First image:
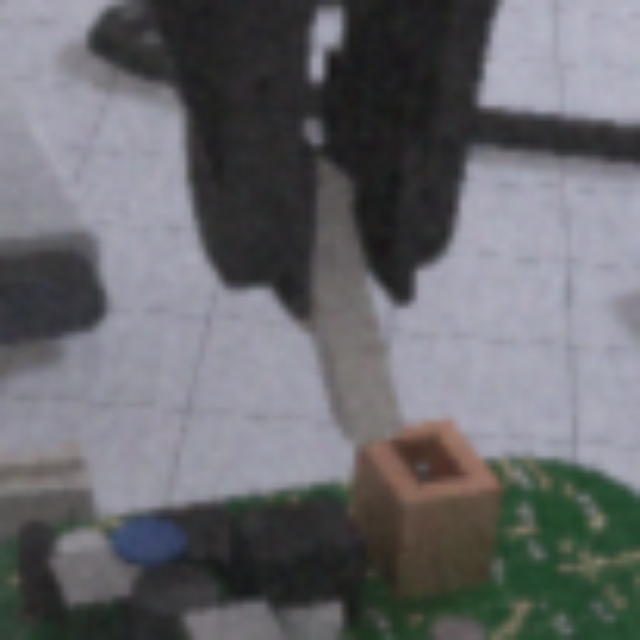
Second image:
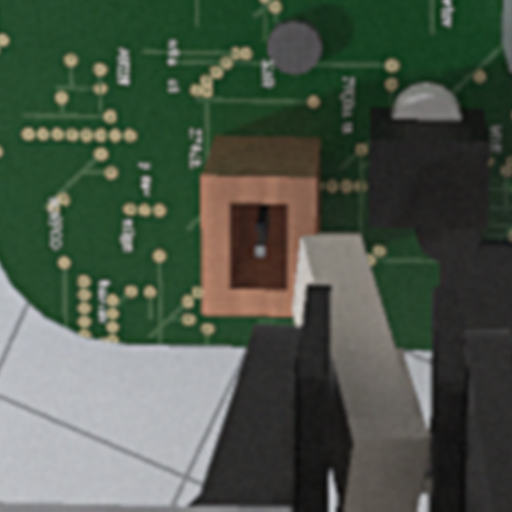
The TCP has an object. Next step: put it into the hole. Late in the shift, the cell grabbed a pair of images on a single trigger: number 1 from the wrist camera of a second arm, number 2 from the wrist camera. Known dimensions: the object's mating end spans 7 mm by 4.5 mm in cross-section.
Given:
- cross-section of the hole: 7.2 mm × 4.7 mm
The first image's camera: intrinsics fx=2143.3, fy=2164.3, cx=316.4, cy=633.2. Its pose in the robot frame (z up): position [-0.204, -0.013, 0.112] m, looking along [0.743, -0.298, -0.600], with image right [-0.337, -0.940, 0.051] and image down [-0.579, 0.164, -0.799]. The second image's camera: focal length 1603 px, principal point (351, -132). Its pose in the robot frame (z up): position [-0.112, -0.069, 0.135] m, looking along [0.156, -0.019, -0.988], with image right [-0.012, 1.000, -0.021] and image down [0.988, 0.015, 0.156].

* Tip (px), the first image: (370, 430)
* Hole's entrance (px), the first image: (427, 459)
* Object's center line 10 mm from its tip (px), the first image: (341, 317)
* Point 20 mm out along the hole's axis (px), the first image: (448, 244)
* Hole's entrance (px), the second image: (258, 246)
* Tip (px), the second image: (325, 269)
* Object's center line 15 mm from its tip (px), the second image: (363, 411)
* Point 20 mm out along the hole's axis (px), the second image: (234, 363)
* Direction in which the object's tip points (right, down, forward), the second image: [-0.19, -0.42, 0.89]
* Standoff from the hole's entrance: 3.5 mm
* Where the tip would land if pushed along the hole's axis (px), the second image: (326, 251)
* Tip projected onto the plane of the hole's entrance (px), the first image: (367, 466)

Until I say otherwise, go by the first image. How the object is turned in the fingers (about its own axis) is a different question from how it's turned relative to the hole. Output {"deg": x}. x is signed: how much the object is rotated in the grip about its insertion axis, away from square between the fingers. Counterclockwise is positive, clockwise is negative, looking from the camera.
{"deg": -6}

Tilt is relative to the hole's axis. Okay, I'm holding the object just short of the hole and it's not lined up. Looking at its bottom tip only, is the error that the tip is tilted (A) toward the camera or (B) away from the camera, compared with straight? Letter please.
A

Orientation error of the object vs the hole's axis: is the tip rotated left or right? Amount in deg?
Right, 18°

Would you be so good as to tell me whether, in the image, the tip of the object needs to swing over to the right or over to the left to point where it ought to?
It needs to swing 18° over to the left.

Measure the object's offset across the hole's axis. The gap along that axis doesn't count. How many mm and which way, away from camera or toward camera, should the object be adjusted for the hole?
1.9 mm away from the camera.

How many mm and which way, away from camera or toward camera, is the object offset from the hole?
1.9 mm toward the camera.

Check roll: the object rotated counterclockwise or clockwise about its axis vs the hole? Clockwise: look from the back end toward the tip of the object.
Clockwise

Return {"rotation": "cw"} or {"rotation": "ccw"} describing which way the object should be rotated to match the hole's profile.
{"rotation": "ccw"}

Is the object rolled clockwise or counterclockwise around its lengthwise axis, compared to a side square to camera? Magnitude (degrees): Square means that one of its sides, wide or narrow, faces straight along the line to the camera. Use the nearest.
Hard to tell from this view: probably between 8° clockwise and 25° counterclockwise. A closer look or another angle would help.

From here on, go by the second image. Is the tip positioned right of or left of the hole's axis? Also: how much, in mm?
Right, 5.4 mm

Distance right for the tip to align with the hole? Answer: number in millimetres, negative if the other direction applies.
-5.4

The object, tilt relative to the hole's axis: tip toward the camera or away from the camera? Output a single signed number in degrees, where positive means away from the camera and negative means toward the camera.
-15

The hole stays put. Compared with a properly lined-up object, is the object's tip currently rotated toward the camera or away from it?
The tip is rotated 15° toward the camera.
